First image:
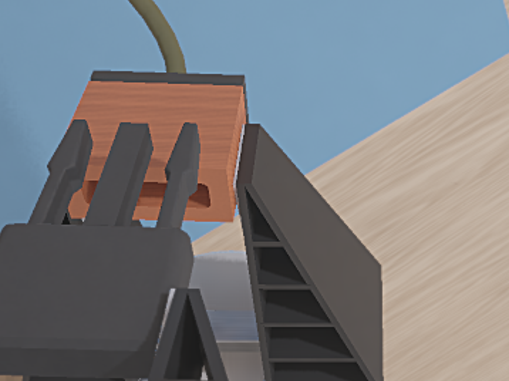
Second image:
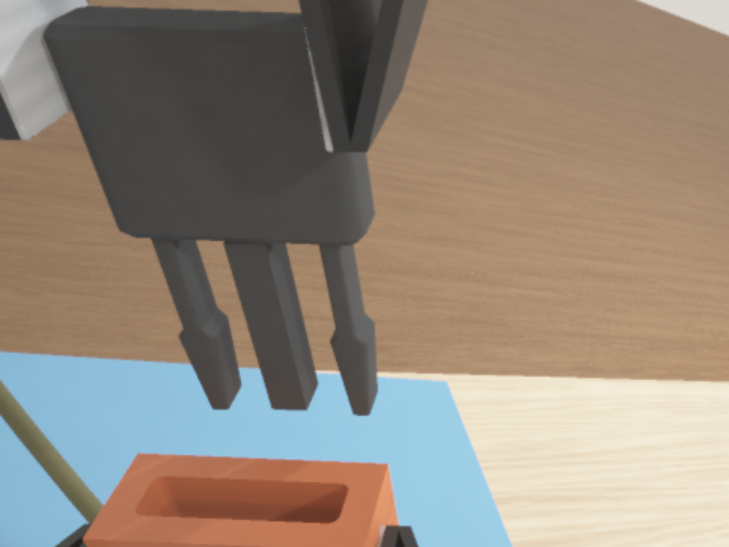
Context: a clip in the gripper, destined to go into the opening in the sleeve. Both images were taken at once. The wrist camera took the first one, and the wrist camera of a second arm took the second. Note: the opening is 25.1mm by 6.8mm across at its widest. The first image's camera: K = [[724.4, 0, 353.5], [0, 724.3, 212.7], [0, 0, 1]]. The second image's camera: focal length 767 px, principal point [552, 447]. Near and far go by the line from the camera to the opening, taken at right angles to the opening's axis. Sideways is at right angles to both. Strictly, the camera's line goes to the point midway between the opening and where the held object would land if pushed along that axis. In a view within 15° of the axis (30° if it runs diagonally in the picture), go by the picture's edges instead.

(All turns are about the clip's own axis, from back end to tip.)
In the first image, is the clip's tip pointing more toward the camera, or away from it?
away
